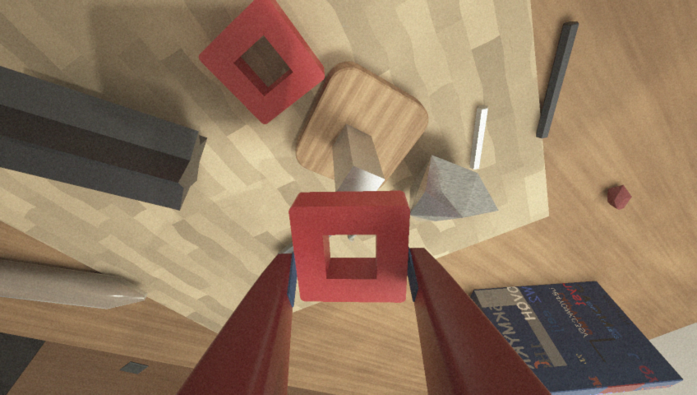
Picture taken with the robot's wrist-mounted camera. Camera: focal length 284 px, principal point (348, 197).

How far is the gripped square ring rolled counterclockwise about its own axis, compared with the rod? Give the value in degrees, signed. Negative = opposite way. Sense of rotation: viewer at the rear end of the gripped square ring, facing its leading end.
31.3

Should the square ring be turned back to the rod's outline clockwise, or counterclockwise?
clockwise

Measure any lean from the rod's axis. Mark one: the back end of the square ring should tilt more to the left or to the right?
right

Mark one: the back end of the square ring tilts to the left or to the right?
left

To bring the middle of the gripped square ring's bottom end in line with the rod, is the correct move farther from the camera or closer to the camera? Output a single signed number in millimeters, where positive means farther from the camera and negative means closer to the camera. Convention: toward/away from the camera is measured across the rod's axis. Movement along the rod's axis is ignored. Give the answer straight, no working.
-8.2

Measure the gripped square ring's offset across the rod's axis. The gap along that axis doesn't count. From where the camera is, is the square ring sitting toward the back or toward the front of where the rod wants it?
back

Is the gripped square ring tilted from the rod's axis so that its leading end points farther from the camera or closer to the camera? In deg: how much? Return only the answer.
Farther, 17.0°

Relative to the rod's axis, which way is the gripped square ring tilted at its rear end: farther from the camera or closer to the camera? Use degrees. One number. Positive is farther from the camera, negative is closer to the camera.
-17.0
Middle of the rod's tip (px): (359, 186)
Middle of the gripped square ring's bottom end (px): (352, 238)
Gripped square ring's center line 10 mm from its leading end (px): (351, 252)
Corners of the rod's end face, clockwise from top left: (353, 165), (384, 179), (365, 204), (335, 193)
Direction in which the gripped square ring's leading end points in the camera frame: [0.06, -0.39, 0.92]
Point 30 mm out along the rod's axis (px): (369, 237)
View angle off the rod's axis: 37.4°
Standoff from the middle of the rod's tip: 21.7 mm
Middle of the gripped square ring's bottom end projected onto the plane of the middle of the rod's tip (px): (347, 202)
